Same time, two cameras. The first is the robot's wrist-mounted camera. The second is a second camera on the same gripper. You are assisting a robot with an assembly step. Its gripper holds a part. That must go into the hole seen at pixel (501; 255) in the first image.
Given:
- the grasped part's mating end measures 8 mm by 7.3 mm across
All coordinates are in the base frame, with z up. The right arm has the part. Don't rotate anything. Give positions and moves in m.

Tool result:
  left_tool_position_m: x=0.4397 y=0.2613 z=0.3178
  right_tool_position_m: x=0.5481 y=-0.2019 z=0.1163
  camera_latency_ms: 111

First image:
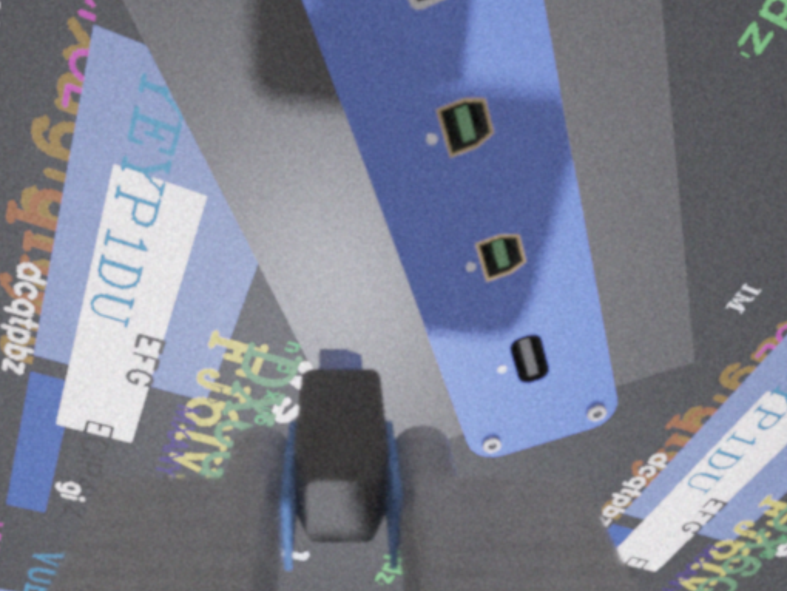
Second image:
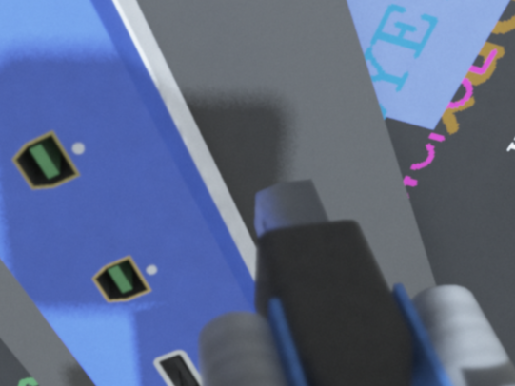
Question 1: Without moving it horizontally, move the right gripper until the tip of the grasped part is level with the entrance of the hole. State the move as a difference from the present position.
x=0.0000 y=0.0000 z=-0.0297

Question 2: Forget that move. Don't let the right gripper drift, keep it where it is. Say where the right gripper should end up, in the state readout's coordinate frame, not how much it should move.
x=0.5481 y=-0.2019 z=0.1163
